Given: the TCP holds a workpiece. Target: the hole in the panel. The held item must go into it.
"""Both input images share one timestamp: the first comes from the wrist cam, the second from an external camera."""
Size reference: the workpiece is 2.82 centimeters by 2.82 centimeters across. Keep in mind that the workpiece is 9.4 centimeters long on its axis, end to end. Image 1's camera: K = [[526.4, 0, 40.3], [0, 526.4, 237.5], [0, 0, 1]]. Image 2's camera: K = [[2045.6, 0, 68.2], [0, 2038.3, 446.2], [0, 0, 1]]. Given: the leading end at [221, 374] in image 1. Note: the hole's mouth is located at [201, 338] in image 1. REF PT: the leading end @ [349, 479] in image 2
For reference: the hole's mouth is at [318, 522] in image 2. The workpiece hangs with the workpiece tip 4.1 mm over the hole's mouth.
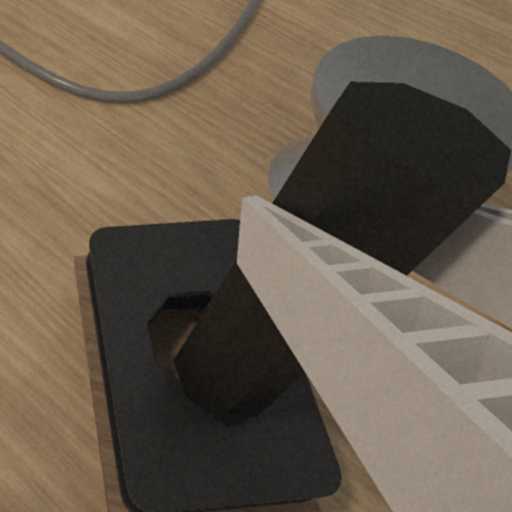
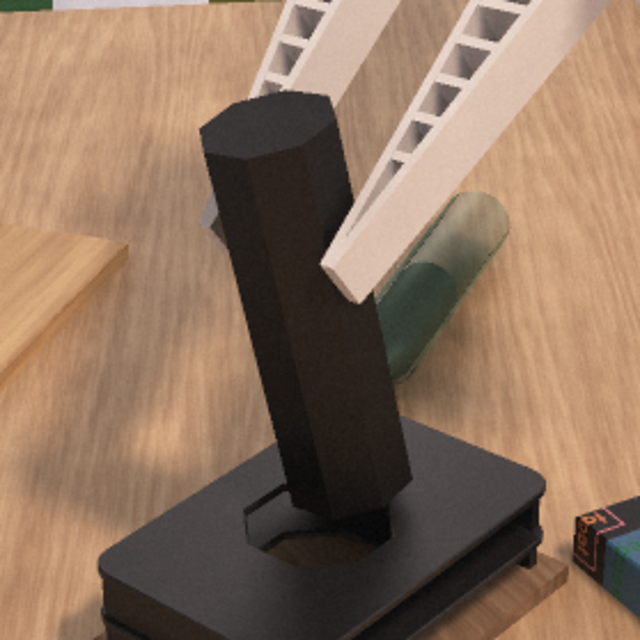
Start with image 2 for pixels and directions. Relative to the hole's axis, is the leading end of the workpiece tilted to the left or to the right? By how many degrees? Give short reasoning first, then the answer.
Leading end at [349, 479]
50 mm back along its center line: [307, 299]
If it were straight, that would be at [348, 290]
The difference has a component of 40.9 px to the left
At about 4.57 px/mm, that's 40.9 / 4.57 = 8.9 mm
Its upper end leans asin(8.9 / 50) = 10° that way, so its leading end points to the right
Answer: right, 10°

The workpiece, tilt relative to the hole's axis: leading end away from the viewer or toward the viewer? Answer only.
away

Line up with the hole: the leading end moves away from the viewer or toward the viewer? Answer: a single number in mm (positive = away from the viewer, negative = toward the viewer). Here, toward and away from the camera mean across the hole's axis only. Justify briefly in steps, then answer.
Image 2: leading end at [349, 479], hole at [318, 522]
Image 1: leading end at [221, 374], hole at [201, 338]
Let g be the gap along the axis, d the offset away from image 2's camera, and s the offset to the right in image 2
s ≈ 7.2 mm
In image 2 it looks 10.0 mm out along the axis: 0.82 g + 0.57 d - 0.01 s = 10.0
In image 1 it looks 11.0 mm across the axis (right is positive): 1.0 d - 0.08 s = 11.0
Solving: g = 4.2 mm, d = 11.6 mm
Answer: -11.6
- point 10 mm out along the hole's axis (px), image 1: [209, 326]
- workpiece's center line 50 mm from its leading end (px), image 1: [300, 277]
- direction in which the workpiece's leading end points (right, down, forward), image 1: [-0.11, 0.65, 0.75]
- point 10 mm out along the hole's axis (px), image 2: [317, 486]
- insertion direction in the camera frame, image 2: [0.08, 0.84, 0.53]
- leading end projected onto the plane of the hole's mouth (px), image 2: [349, 493]
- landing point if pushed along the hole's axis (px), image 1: [217, 378]

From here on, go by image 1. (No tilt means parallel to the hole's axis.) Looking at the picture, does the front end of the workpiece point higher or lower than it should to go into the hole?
lower

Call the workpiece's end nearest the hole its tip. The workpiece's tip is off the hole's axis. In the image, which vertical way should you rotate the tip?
Up

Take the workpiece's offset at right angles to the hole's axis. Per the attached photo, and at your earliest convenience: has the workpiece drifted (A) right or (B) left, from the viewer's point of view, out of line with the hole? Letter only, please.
A

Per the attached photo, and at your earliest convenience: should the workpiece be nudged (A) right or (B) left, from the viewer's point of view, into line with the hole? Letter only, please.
B
